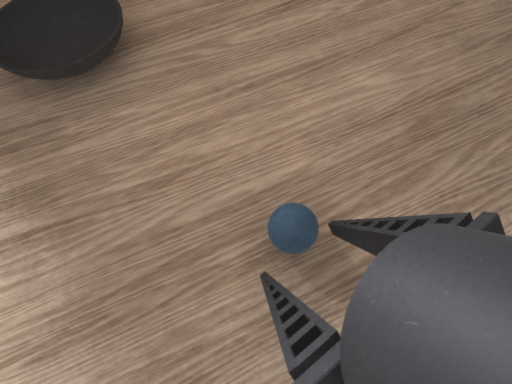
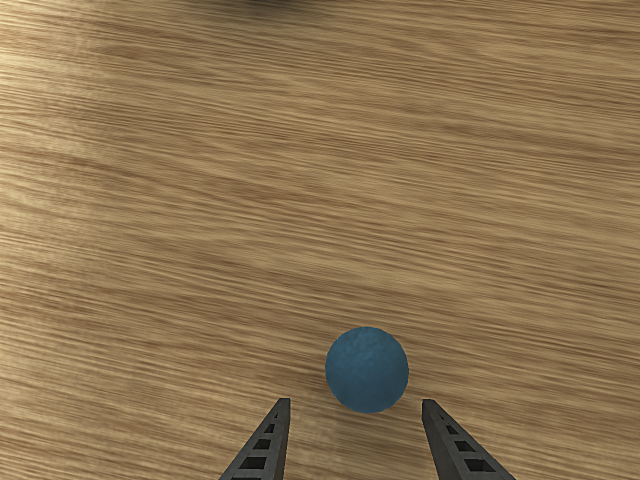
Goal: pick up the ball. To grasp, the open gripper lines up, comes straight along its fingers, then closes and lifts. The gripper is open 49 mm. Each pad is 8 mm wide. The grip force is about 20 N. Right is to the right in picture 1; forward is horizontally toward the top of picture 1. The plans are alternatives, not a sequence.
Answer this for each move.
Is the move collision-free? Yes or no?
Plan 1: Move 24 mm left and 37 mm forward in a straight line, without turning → Yes
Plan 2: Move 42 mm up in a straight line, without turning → Yes
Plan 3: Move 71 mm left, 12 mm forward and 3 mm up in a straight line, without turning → No
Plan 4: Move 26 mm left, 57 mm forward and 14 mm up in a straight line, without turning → Yes
